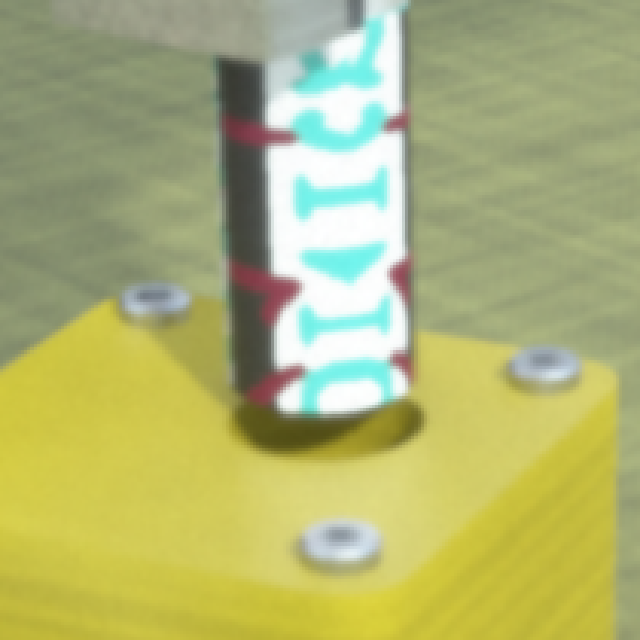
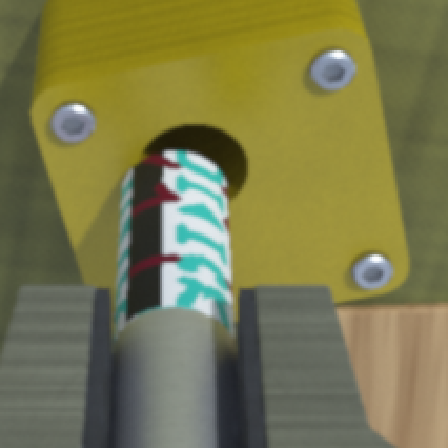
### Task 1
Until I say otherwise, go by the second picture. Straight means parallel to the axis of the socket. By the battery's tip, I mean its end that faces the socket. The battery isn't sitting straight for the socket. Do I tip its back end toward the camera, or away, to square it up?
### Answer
Toward
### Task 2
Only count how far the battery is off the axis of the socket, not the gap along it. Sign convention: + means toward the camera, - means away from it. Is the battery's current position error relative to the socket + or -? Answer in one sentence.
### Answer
The error is -.
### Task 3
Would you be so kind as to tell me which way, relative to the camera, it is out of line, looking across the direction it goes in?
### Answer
Away from the camera
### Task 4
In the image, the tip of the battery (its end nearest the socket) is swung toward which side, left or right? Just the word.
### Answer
right
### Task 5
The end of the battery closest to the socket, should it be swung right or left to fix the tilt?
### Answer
It should be swung left.
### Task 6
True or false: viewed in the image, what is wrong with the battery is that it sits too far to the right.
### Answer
False
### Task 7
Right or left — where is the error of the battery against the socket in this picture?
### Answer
Left
